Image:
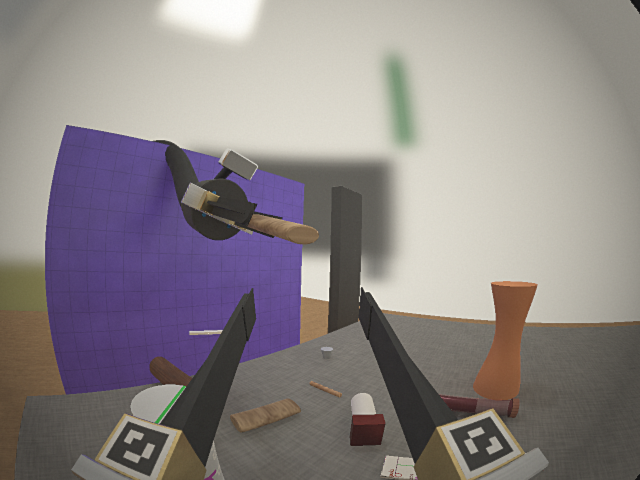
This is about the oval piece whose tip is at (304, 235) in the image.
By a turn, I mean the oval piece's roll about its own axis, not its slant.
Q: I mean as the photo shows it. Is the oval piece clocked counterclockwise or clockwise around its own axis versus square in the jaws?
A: counterclockwise

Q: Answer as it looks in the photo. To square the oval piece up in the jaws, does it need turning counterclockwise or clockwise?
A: clockwise

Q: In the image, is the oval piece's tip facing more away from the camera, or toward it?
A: toward

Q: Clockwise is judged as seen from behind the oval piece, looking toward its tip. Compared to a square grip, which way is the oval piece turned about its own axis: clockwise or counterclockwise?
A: clockwise
